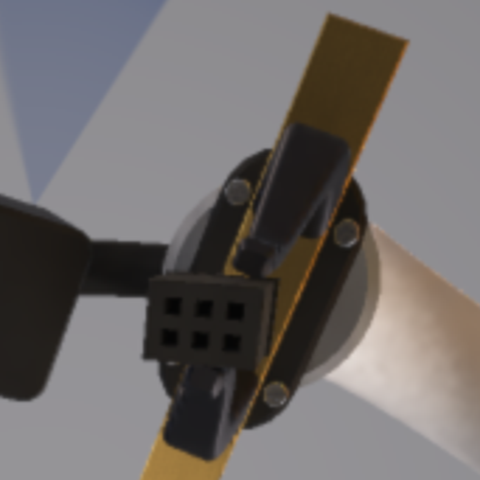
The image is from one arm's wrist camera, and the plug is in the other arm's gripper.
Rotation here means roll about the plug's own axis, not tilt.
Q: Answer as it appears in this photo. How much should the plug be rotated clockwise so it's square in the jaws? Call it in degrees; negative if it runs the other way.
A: 16
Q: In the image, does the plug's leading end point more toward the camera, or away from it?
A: Toward
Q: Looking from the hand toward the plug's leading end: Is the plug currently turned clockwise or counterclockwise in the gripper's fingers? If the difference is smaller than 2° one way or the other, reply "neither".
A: Clockwise
